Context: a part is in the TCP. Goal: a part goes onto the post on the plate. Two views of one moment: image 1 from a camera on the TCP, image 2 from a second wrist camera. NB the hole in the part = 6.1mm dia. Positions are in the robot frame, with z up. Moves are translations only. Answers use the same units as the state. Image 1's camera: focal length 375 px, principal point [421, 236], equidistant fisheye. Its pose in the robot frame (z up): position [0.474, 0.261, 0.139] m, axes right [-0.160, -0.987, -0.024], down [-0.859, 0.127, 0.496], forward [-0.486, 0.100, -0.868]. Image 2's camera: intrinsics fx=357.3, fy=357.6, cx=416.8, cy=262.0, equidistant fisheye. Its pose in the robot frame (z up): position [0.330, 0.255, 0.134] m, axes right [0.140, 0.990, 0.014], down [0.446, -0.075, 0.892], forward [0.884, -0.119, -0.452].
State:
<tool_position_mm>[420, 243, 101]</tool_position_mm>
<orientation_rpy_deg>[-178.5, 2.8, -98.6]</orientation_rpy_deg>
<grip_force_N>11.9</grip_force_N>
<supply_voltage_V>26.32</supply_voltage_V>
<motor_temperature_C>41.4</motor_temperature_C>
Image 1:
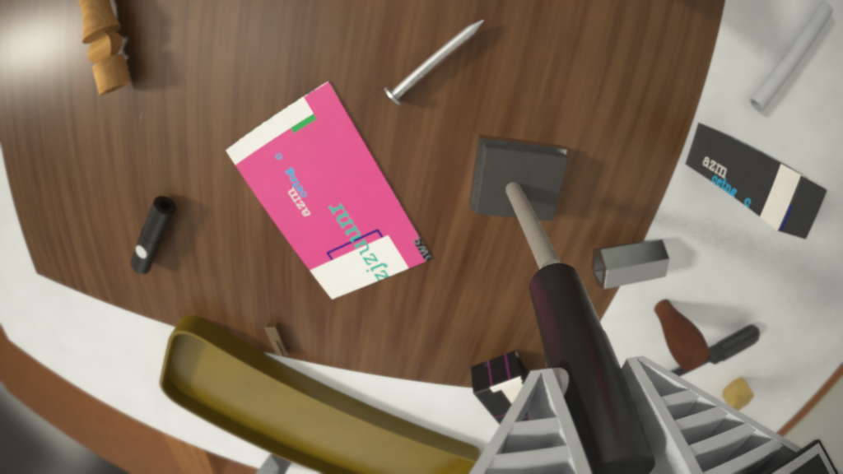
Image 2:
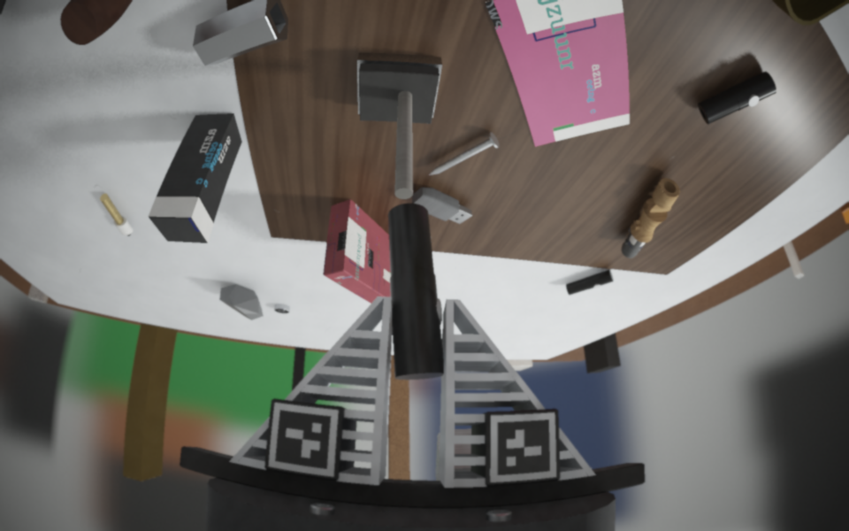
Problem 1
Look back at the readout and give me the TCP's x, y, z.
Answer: [420, 243, 101]
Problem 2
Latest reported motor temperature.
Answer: 41.4 C
